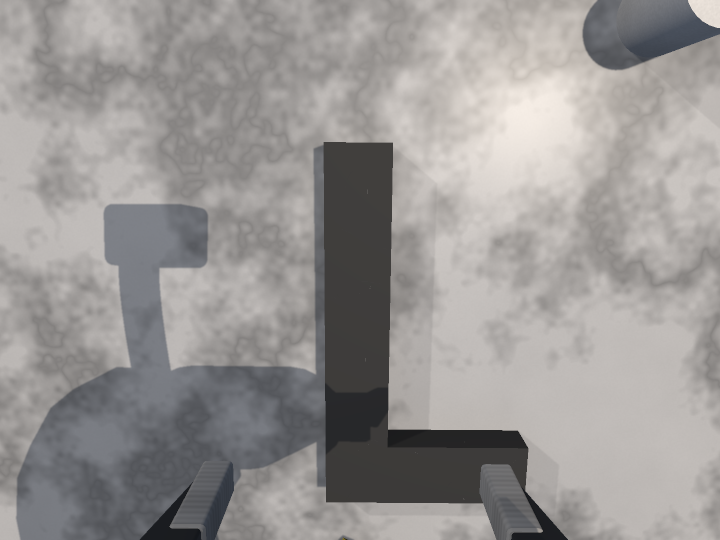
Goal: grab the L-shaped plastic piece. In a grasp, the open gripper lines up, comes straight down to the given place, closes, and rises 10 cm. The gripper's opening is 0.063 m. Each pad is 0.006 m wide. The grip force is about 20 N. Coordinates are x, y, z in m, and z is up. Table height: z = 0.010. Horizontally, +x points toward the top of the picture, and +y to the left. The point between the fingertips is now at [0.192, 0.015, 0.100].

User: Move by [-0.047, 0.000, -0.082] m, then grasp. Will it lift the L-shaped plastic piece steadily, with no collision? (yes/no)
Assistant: no

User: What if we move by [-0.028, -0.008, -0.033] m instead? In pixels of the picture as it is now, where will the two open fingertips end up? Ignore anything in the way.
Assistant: [284, 496] and [476, 498]
